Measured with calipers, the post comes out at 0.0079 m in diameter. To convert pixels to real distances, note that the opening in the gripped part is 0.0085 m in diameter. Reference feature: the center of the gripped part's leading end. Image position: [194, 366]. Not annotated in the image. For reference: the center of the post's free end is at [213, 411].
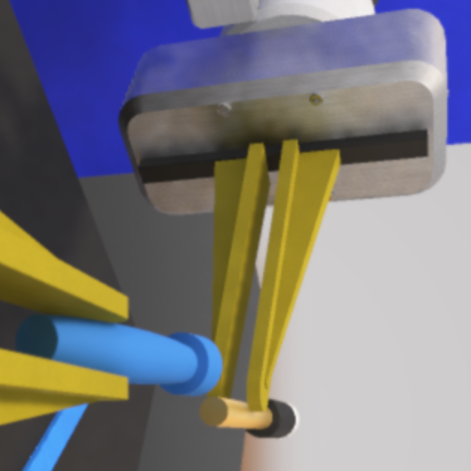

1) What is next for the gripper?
Swing the gripped part's tail end 3 degrees up in the image and 8 degrees toward the camera, pivoting on its leading end. Shift the gripped part 10 mm down in the image and 3 mm toward the camera. Then push it straight on.
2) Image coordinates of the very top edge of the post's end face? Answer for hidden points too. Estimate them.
[217, 396]
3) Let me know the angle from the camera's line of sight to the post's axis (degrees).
15 degrees
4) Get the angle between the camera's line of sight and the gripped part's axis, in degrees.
25 degrees
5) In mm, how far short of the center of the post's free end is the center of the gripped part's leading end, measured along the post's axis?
Can't tell exactly from nearly end-on: roughly 1 to 23 mm. A look from the side would settle it.
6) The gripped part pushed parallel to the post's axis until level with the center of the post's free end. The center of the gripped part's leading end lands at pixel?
[211, 371]
